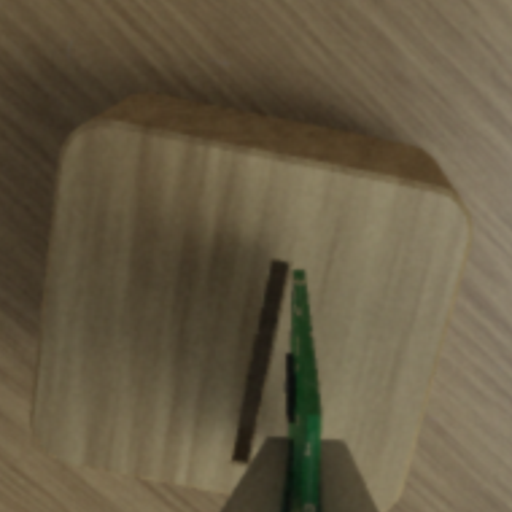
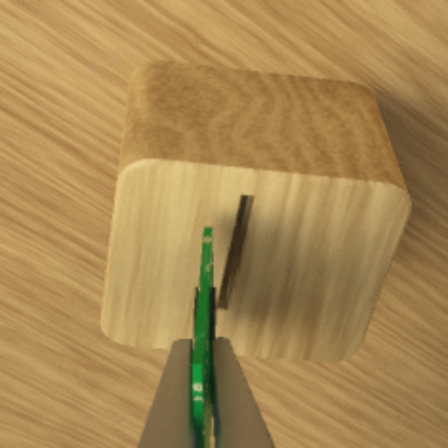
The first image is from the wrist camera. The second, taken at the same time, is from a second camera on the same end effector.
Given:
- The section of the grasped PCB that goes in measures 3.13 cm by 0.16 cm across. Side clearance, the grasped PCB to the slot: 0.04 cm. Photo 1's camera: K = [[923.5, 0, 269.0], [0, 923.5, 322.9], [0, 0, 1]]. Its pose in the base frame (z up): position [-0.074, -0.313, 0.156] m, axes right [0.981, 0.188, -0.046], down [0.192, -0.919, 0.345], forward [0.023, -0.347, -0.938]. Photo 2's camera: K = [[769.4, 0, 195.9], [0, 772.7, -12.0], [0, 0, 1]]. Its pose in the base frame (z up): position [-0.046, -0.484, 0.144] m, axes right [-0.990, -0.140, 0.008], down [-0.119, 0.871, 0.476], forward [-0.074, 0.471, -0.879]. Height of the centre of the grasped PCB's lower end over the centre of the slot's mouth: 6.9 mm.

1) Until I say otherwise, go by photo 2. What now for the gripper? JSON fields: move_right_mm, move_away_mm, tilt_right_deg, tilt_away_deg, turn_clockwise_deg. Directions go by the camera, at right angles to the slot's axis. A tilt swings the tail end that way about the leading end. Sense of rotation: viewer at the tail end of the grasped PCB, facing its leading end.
{"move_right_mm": 5.3, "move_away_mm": -2.2, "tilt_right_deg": 4, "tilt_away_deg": 9, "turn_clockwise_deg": 10}
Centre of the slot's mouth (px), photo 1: (259, 366)
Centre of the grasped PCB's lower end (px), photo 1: (294, 372)
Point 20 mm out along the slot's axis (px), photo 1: (249, 429)
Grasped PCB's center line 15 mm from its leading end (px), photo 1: (299, 437)
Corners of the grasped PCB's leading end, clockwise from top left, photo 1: (292, 268), (304, 268), (296, 463), (285, 463)
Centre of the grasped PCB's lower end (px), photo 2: (209, 293)
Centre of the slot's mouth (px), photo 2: (234, 256)
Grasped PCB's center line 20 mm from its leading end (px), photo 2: (204, 377)
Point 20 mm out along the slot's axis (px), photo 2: (240, 345)
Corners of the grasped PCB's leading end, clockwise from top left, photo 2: (204, 225), (212, 226), (215, 357), (207, 356)
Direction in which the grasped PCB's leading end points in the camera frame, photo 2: [0.06, -0.34, 0.94]
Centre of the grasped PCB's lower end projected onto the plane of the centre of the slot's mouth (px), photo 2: (208, 265)
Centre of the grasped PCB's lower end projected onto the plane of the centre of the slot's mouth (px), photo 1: (295, 353)
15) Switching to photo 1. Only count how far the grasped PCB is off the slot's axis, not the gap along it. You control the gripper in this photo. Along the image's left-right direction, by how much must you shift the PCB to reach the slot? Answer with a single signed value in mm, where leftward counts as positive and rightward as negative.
+5.0 mm
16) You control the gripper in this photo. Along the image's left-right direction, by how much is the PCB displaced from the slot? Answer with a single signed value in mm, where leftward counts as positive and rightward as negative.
-5.0 mm
